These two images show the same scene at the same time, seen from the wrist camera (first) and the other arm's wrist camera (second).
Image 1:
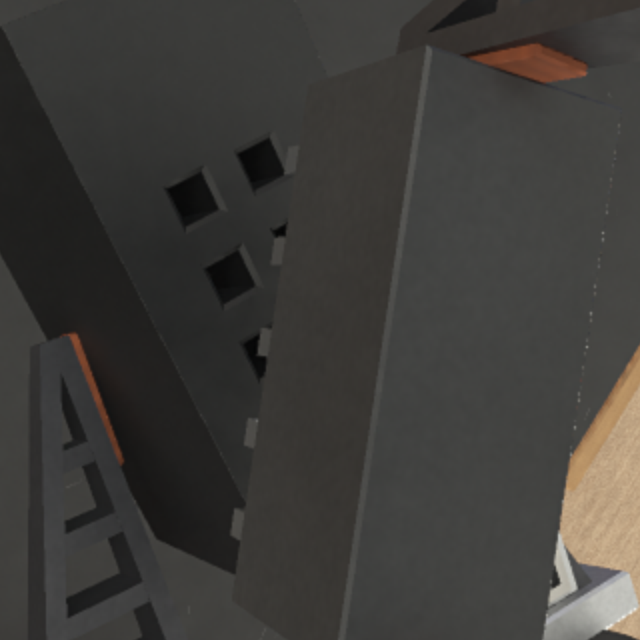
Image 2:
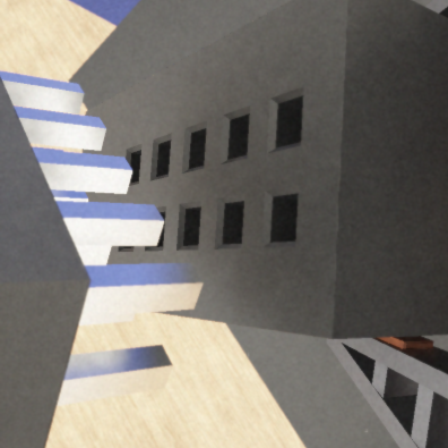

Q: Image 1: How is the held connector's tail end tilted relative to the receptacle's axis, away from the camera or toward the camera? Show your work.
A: If it were straight, the held connector would be seen about 30° from end-on
It's seen about 27° from end-on
Its tail end leans 30 - 27 = 3° toward the camera, so its leading end points away from the camera
Final answer: toward
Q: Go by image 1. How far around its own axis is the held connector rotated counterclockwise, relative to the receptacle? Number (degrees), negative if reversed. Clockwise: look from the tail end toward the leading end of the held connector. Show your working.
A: Across its leading end, its midline runs from x=283, y=537 to x=339, y=160
Matched to the receptacle, that would run from x=385, y=507 to x=229, y=173
So it's rolled about 36° clockwise
Final answer: -36
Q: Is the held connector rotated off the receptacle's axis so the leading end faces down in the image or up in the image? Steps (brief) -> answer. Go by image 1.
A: Leading end at x=311, y=349
20 mm back along its center line: x=432, y=366
If it were straight, that would be at x=445, y=355
The difference has a component of 11.3 px down in the image
At about 13.47 px/mm, that's 11.3 / 13.47 = 0.8 mm
Its tail end leans asin(0.8 / 20) = 2° that way, so its leading end points up in the image
Final answer: up
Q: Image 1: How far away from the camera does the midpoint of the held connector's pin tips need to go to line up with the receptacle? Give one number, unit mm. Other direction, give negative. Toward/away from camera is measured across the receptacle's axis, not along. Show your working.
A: Image 1: leading end at x=311, y=349, receptacle at x=301, y=331
Image 2: leading end at x=114, y=212, receptacle at x=191, y=186
Let g be the gap along the axis, d the offset away from image 1's camera, and s the offset downward in image 1
s ≈ 1.6 mm
In image 1 it looks 0.9 mm out along the axis: 0.49 g + 0.87 d - 0.01 s = 0.9
In image 2 it looks 6.4 mm out along the axis: 0.9 g - 0.16 d - 0.41 s = 6.4
Solving: g = 7.3 mm, d = -3.1 mm
Final answer: +3.1
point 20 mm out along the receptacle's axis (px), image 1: x=421, y=334
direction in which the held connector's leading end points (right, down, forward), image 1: [-0.48, -0.07, 0.87]
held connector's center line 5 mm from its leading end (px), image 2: x=56, y=210
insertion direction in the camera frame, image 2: [0.74, 0.10, 0.67]
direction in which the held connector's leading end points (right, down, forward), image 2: [0.74, 0.03, 0.68]
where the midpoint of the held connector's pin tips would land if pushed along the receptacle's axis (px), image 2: x=188, y=220
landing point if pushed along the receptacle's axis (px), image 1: x=273, y=347
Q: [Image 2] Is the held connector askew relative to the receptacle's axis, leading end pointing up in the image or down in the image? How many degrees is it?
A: up, 4°
